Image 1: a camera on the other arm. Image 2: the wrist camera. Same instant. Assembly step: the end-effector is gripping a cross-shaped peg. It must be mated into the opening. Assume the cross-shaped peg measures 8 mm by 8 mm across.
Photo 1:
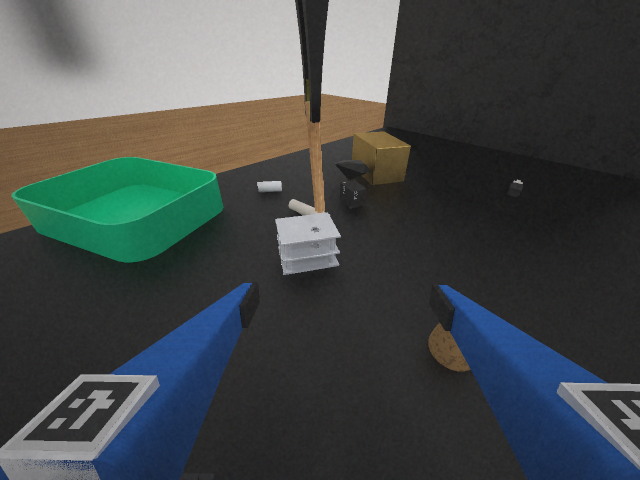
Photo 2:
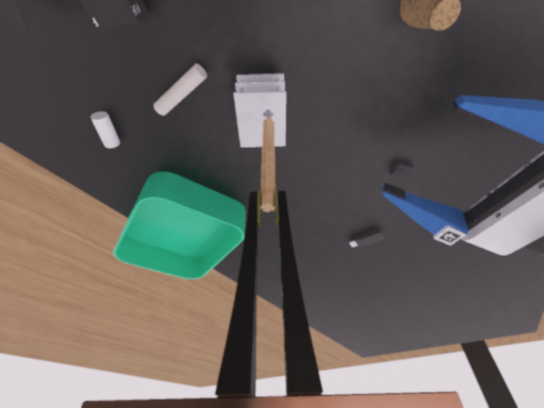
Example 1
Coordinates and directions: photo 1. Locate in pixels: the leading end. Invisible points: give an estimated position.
[320, 210]
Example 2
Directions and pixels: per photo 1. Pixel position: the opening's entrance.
[315, 229]
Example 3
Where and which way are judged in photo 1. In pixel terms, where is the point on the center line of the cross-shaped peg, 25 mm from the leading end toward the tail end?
[317, 182]
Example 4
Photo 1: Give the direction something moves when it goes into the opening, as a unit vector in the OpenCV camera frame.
[-0.02, 0.81, 0.58]
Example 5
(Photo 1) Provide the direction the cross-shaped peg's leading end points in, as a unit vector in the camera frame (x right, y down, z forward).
[0.05, 0.81, 0.58]
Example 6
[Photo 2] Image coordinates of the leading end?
[268, 122]
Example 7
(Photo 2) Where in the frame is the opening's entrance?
[268, 114]
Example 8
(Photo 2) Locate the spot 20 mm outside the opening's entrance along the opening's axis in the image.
[268, 128]
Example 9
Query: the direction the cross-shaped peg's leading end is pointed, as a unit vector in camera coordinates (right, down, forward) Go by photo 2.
[0.00, -0.79, 0.61]
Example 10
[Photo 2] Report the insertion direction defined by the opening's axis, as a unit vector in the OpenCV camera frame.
[-0.02, -0.75, 0.67]
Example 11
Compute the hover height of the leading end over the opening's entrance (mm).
18.3
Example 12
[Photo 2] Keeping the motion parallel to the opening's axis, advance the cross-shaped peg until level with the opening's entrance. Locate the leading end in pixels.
[268, 110]
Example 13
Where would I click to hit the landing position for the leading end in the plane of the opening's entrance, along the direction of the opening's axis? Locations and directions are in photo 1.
[320, 228]
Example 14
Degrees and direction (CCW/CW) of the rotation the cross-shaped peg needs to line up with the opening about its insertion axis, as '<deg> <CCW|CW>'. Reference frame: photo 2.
18 CCW
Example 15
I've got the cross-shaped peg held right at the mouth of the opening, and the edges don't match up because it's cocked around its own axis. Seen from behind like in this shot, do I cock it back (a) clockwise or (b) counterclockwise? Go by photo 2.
b
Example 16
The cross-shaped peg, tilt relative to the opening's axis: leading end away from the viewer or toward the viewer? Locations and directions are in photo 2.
toward
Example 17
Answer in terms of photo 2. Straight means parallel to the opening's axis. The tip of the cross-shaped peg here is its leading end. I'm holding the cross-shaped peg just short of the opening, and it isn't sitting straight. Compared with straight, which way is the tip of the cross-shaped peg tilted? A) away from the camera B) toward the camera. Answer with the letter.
B
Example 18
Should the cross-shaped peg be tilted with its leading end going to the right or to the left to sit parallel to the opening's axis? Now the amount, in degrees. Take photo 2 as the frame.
1 degree left
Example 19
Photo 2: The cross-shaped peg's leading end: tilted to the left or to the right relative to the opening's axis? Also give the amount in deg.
1 degree right
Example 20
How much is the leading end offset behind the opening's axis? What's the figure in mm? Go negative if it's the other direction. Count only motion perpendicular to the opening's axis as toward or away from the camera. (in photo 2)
-4.0
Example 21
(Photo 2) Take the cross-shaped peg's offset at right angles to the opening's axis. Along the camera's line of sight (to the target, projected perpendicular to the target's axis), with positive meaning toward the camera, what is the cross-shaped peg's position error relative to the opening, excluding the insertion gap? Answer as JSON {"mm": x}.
{"mm": 4.0}
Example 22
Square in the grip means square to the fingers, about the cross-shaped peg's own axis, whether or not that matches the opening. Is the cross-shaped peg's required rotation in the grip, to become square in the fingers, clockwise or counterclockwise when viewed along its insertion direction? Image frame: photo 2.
Counterclockwise
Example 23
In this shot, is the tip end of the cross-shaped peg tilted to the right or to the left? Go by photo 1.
It's tilted to the right.
